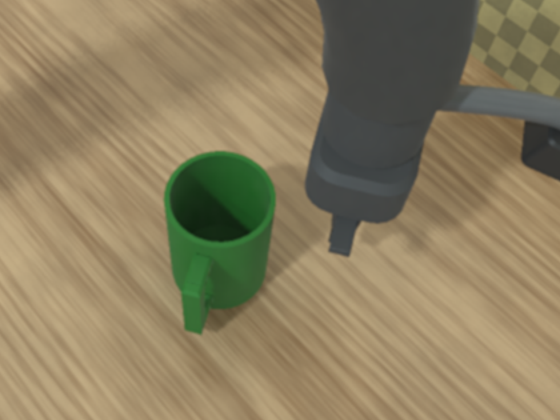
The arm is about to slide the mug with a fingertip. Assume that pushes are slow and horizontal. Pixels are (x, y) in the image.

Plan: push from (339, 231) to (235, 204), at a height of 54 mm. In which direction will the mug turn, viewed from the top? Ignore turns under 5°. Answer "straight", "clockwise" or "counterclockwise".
counterclockwise
